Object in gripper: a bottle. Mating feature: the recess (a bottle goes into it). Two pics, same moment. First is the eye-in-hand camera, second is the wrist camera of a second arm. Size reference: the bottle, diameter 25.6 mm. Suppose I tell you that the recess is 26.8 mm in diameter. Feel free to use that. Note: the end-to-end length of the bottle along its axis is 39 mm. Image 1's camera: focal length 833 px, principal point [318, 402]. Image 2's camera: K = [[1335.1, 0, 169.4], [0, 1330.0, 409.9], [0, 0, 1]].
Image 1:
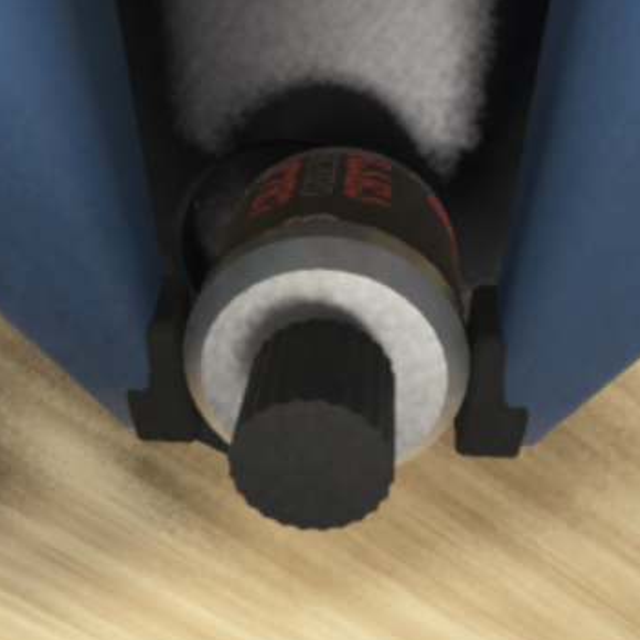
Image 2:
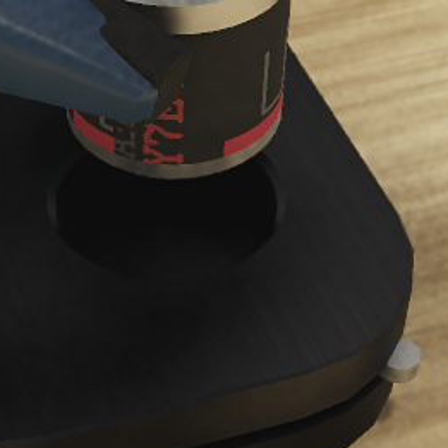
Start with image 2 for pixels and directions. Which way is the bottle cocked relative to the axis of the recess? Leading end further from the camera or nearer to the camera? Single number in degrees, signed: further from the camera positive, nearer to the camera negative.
1
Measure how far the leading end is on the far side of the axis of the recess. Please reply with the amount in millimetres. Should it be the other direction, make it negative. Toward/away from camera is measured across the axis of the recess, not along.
7.2
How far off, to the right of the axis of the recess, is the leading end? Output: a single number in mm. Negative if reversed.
0.9
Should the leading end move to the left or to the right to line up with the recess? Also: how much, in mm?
left, 0.9 mm
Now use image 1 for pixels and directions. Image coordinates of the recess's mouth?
[288, 257]
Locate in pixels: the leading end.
[340, 253]
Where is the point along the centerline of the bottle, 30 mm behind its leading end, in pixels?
[319, 403]
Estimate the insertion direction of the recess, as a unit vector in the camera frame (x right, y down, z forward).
[0.07, -0.56, 0.83]
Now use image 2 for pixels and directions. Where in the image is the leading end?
[173, 119]
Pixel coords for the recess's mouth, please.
[166, 195]
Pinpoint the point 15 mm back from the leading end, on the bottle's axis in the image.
[174, 13]
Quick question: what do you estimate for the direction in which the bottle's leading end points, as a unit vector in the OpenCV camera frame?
[0.00, 0.62, 0.78]
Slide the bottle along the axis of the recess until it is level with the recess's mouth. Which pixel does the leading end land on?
[173, 155]
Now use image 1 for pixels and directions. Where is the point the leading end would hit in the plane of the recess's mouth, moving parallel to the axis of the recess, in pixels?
[342, 233]
